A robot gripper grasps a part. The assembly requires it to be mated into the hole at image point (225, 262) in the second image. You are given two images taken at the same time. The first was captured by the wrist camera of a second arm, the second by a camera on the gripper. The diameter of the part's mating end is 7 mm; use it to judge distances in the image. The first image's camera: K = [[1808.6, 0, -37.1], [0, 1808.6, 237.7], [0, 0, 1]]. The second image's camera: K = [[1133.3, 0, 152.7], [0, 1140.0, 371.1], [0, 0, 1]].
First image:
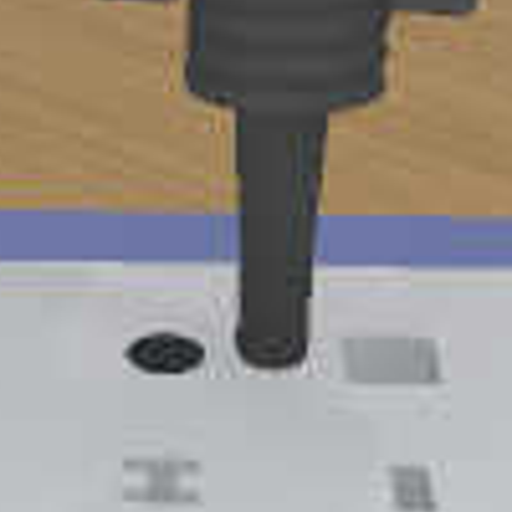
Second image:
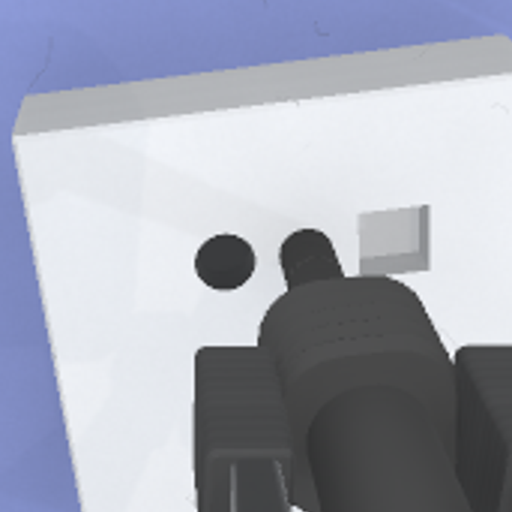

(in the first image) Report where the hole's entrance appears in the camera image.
[165, 353]
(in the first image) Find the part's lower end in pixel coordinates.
[272, 352]
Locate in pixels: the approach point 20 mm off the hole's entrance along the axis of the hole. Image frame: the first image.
[167, 172]
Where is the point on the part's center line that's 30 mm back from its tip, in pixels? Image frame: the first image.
[283, 70]
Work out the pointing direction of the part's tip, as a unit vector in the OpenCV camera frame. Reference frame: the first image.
[0.04, 0.89, 0.46]
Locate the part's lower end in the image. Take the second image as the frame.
[306, 253]
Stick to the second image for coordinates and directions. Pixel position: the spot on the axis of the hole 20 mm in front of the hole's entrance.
[237, 332]
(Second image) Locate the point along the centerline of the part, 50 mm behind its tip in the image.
[379, 469]
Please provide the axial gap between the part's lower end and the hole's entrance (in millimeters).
0.4 mm
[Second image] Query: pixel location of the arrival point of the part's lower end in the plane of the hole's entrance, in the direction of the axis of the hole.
[305, 252]
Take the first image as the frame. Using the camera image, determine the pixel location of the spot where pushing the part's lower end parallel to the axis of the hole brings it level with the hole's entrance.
[271, 355]
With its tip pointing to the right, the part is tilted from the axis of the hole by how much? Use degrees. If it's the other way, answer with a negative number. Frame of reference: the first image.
0
